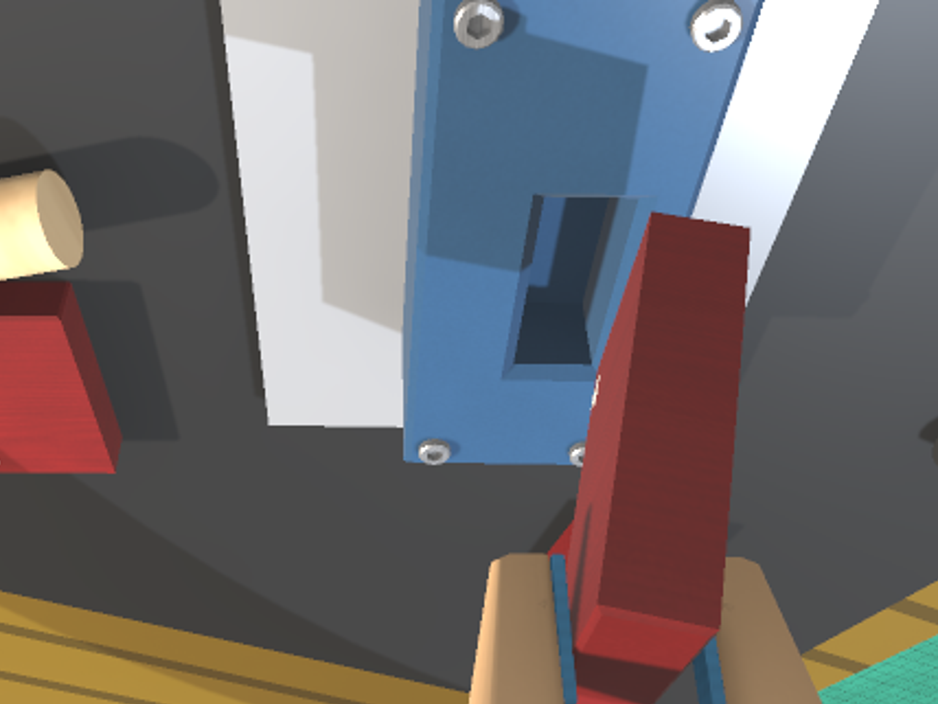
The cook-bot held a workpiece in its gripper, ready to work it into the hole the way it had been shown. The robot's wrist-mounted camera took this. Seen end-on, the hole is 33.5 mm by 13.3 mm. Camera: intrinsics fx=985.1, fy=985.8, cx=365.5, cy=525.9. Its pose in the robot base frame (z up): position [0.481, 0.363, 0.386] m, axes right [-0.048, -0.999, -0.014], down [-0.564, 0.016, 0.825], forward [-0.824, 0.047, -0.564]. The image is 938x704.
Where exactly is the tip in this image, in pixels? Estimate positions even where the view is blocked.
(665, 303)
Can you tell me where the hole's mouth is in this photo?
(571, 297)
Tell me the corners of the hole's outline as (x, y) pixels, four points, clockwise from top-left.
(545, 205), (640, 207), (593, 373), (514, 372)
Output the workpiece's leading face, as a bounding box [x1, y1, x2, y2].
[603, 212, 743, 378]
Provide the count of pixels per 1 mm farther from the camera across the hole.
4.8
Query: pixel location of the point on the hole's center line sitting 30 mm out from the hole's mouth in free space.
(594, 449)
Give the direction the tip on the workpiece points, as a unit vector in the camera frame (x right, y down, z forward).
[0.23, -0.87, 0.44]
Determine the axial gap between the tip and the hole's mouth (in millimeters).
17.8
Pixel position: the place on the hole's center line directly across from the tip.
(584, 383)
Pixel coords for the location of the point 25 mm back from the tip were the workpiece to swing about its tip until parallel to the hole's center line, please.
(699, 453)
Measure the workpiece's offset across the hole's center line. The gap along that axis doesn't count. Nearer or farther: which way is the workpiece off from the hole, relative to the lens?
Nearer
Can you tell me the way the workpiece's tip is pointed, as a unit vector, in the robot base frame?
[0.12, -0.22, -0.97]
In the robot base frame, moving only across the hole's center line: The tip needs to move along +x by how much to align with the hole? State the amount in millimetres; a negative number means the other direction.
-14.9
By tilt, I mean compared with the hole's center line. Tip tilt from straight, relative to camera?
3° toward the camera.
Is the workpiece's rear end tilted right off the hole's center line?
No
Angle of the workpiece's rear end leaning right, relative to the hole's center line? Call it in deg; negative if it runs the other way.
-14
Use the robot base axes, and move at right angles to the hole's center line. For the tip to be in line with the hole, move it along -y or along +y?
+y
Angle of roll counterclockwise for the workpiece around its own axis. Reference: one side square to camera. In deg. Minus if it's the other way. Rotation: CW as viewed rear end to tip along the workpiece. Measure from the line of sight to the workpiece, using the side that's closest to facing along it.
-10
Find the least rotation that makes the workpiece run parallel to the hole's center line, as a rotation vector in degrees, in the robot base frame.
[13, 7, 0]
